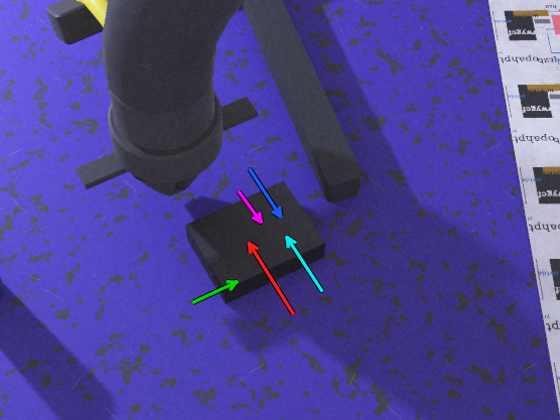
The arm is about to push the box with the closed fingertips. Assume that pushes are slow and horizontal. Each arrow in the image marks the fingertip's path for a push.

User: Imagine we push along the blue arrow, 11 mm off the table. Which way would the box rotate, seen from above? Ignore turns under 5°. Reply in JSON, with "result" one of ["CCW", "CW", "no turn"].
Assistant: {"result": "CW"}
